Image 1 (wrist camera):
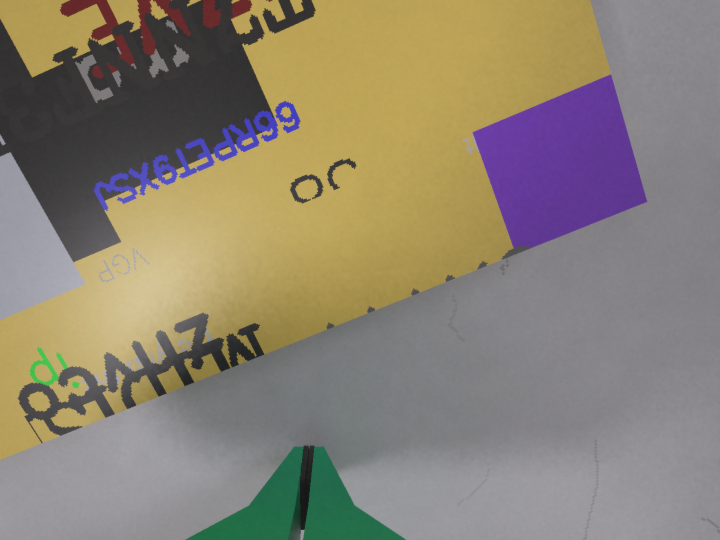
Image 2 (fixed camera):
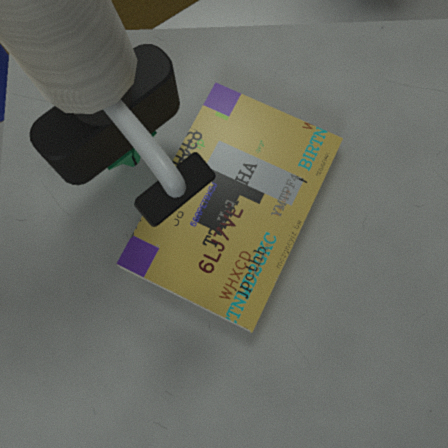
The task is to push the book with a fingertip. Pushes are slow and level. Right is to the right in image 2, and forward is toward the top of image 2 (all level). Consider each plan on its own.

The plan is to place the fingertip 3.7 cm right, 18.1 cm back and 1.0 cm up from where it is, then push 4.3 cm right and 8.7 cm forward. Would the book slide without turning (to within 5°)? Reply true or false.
true

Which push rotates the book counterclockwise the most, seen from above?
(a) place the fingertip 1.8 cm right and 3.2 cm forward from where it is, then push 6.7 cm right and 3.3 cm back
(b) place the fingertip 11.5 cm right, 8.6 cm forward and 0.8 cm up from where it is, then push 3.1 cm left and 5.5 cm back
(b)

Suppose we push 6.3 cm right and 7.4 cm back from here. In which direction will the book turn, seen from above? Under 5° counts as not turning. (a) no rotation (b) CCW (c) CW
b
